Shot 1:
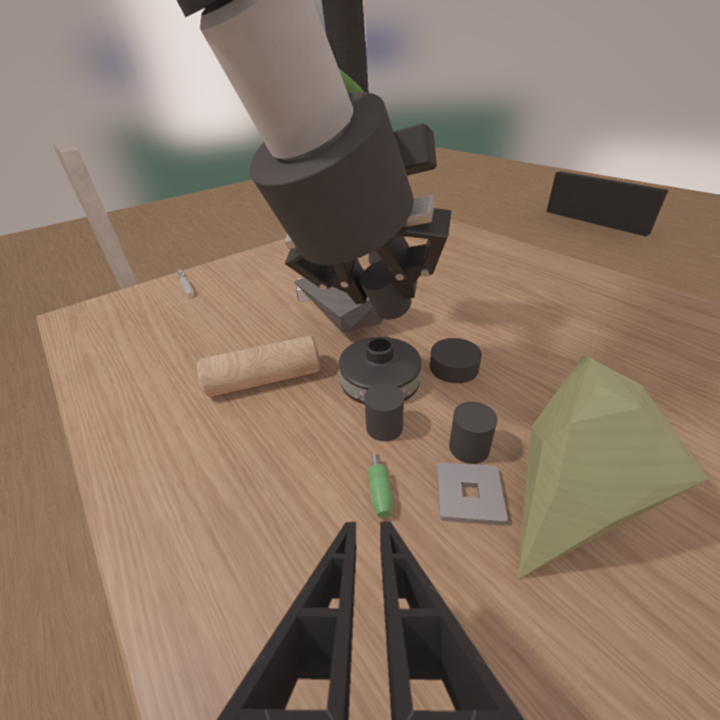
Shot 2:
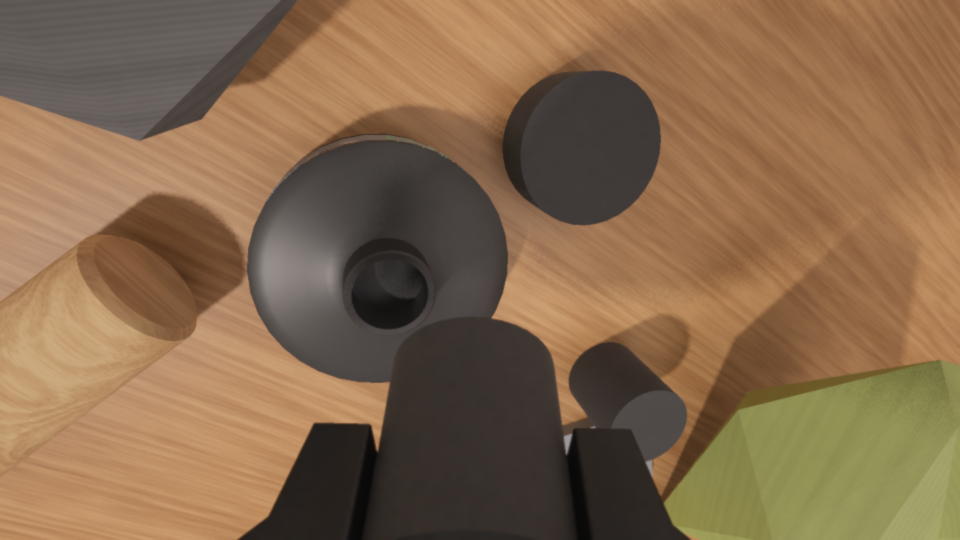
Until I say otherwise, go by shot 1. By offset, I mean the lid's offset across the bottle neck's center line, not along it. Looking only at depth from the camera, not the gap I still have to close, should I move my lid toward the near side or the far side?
Toward the far side.
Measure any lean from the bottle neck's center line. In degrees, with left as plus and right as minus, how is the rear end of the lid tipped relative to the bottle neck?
+18°
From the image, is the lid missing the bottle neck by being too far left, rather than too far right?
No
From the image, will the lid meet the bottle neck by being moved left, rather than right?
Yes
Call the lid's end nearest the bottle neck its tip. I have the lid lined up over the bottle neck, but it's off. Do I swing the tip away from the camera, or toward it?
Toward the camera.
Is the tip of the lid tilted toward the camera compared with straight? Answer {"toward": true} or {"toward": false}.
{"toward": false}
